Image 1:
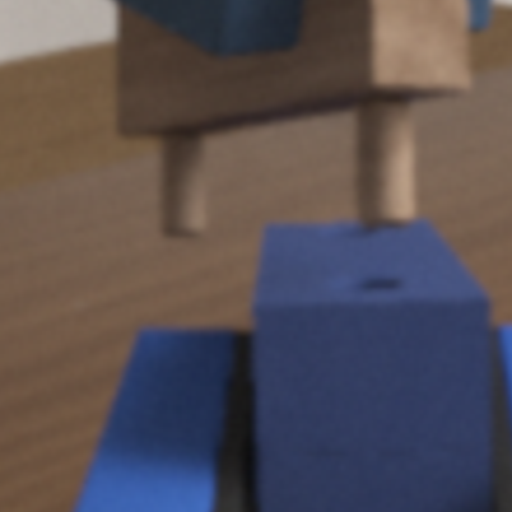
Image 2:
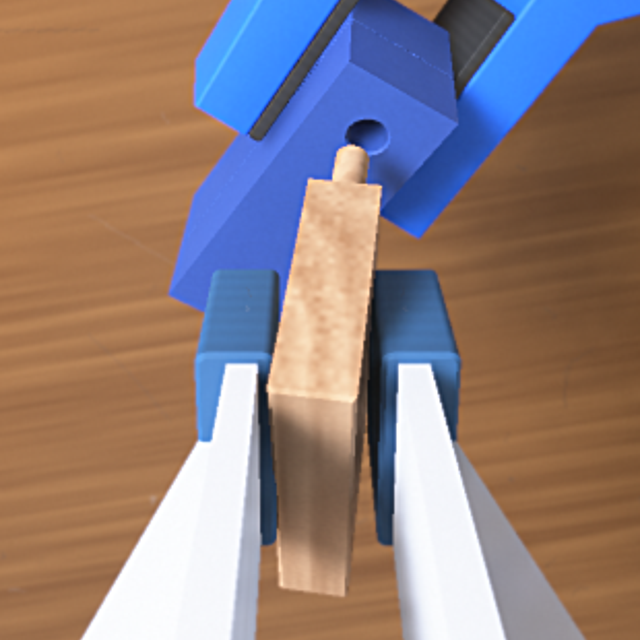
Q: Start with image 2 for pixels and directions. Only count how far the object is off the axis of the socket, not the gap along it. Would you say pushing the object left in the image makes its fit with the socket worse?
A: No
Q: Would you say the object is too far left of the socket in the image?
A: No
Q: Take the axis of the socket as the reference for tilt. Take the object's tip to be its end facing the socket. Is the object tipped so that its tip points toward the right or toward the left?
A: Its tip points toward the right.
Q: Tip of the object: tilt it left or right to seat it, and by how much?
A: Left by 4°
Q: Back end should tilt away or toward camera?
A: toward
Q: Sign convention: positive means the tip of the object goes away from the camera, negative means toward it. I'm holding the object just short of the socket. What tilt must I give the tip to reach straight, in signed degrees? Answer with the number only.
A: 7
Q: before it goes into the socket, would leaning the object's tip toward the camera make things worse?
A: yes
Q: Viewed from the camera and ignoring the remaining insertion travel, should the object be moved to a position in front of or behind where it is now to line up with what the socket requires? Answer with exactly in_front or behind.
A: in_front
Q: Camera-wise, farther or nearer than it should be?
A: Farther
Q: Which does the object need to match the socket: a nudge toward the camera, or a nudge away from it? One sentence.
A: It needs a nudge toward the camera.
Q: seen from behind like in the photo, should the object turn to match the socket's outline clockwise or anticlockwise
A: clockwise
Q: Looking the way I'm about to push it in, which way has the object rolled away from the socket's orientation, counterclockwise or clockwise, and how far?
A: Counterclockwise, 32°.
